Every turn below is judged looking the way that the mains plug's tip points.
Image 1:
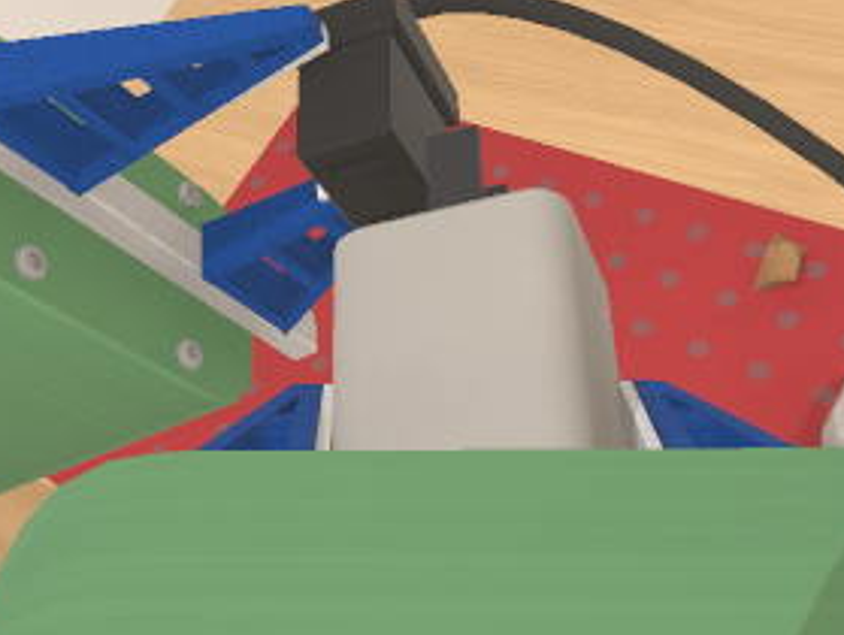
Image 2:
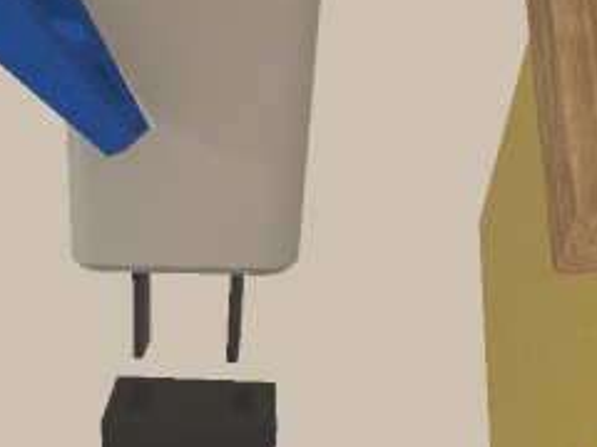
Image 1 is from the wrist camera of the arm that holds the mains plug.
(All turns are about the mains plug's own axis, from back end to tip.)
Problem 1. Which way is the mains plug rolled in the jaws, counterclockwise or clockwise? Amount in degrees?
21° counterclockwise
